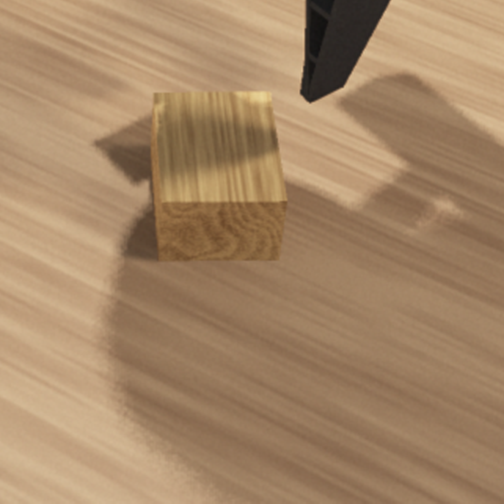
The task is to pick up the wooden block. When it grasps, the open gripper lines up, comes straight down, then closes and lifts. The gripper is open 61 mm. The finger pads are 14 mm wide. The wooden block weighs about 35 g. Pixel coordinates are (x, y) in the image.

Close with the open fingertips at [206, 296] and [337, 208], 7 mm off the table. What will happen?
A finger catches its edge, and pushes it aside.
